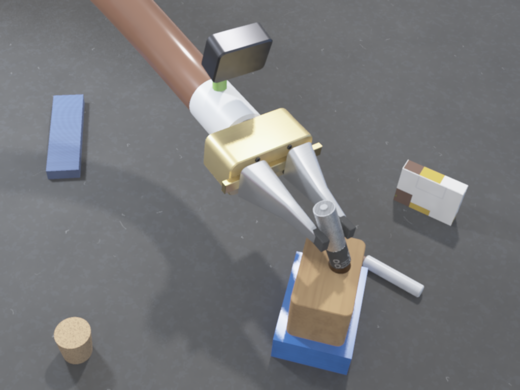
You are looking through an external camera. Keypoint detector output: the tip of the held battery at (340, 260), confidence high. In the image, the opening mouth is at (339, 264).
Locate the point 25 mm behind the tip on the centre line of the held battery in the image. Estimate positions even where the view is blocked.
(334, 241)

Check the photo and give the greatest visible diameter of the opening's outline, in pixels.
23

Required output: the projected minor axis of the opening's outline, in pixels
18

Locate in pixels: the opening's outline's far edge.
(341, 255)

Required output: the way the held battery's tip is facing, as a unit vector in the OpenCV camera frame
[0.28, 0.71, 0.65]

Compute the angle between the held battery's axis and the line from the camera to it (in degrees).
42

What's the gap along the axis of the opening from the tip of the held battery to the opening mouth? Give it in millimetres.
6 mm

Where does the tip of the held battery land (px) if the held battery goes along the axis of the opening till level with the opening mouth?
(339, 265)

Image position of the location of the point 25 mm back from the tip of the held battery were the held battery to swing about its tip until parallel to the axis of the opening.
(344, 243)

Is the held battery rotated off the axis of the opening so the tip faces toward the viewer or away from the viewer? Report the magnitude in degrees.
1 deg toward

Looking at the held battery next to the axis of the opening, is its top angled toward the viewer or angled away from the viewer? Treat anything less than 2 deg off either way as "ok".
ok

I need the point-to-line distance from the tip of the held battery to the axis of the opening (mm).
0
